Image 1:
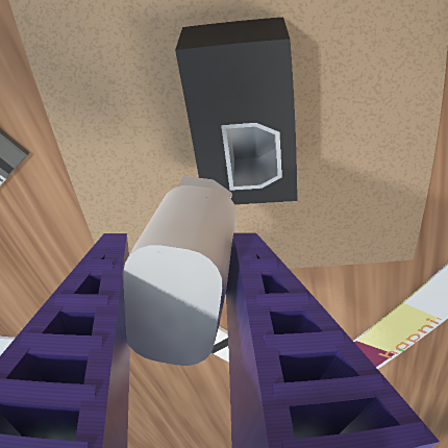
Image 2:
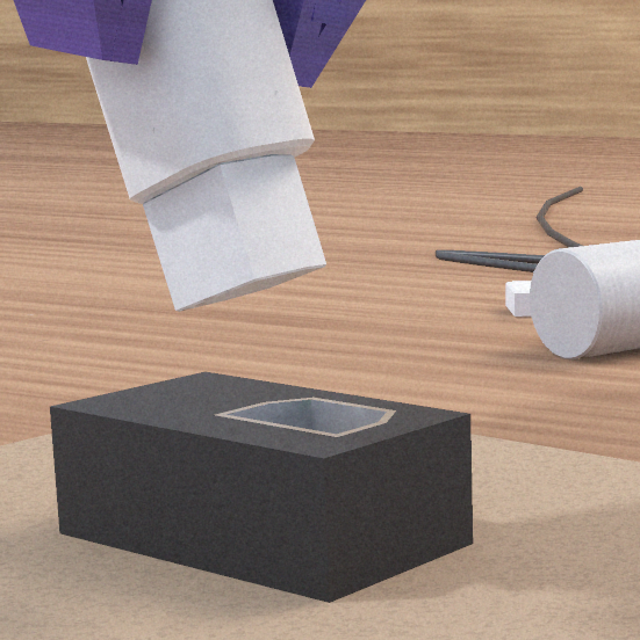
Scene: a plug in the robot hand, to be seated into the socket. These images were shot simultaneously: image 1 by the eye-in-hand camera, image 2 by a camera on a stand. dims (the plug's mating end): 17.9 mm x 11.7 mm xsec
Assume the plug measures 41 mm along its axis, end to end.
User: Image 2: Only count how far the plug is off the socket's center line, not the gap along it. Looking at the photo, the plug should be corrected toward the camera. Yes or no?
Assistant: No
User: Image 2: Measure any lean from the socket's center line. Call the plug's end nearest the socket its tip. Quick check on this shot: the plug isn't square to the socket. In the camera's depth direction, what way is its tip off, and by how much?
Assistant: Toward the camera, 12°
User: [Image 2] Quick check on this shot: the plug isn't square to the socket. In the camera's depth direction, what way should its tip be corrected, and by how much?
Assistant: Away from the camera, 12°
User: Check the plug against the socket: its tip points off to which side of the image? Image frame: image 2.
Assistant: Right
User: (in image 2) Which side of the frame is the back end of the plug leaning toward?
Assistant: Left
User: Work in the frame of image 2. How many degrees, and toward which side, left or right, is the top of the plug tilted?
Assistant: 14 degrees, left
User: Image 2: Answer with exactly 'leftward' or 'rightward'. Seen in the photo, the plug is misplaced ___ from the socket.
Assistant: leftward
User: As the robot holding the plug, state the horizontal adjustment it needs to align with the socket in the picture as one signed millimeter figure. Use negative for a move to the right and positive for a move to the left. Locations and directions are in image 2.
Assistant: -6 mm
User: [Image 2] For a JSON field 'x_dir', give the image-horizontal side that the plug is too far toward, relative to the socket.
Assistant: left
